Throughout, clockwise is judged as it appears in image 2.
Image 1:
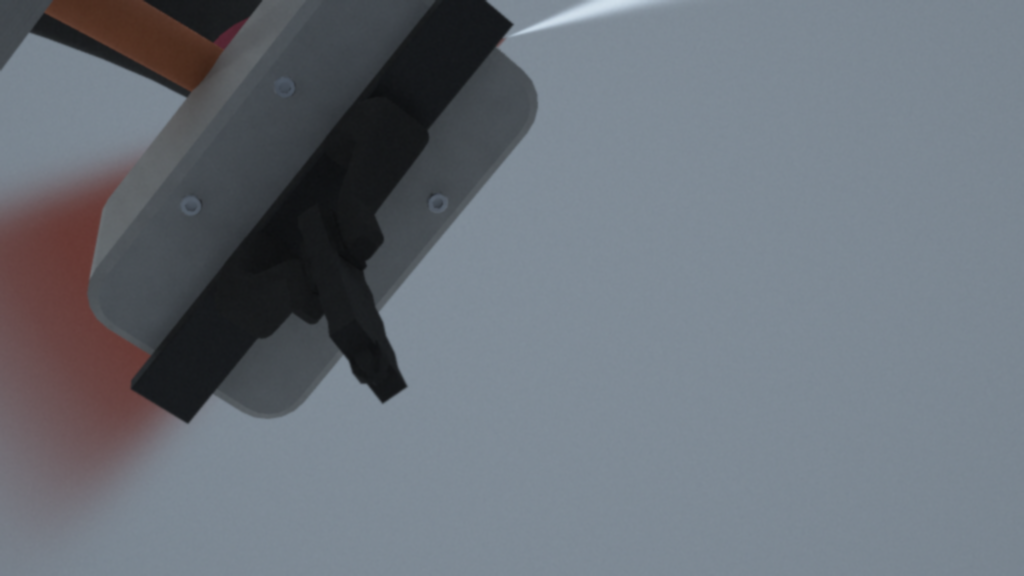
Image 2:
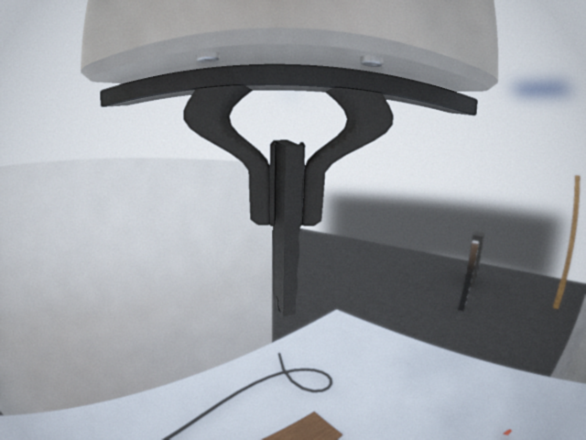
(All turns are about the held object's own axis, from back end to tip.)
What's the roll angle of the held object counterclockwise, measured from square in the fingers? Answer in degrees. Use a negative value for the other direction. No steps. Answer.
+17
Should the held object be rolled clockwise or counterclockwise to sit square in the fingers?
Clockwise
